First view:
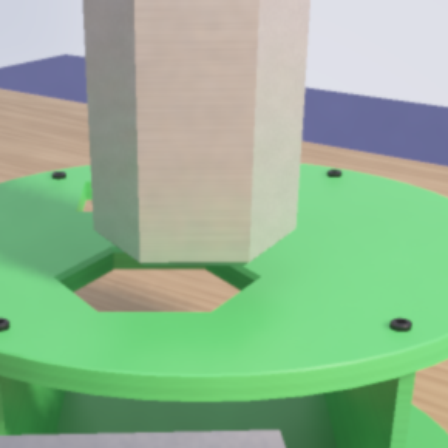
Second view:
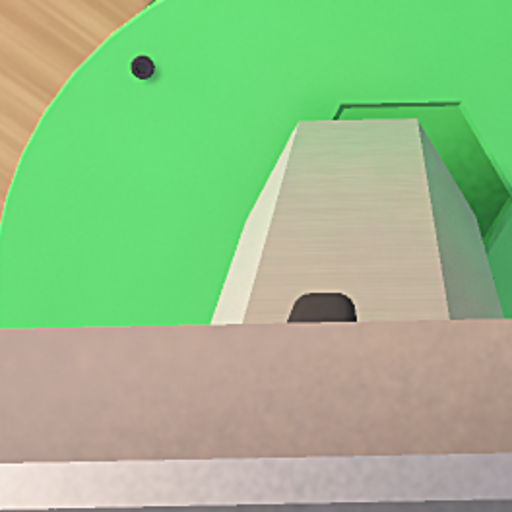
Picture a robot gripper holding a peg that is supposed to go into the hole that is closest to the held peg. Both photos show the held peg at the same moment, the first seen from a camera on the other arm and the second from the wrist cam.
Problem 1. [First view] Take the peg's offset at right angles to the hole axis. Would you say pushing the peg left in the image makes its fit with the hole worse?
No

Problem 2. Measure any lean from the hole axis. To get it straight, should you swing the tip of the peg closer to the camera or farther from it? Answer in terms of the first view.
closer

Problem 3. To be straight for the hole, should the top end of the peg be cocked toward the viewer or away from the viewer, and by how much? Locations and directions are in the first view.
Away from the viewer, 2°
